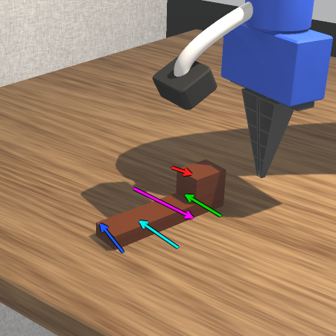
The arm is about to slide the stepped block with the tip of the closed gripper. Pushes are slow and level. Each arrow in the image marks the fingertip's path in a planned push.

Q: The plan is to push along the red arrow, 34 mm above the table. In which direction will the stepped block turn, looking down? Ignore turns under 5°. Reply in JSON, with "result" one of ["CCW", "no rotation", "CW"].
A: {"result": "CW"}
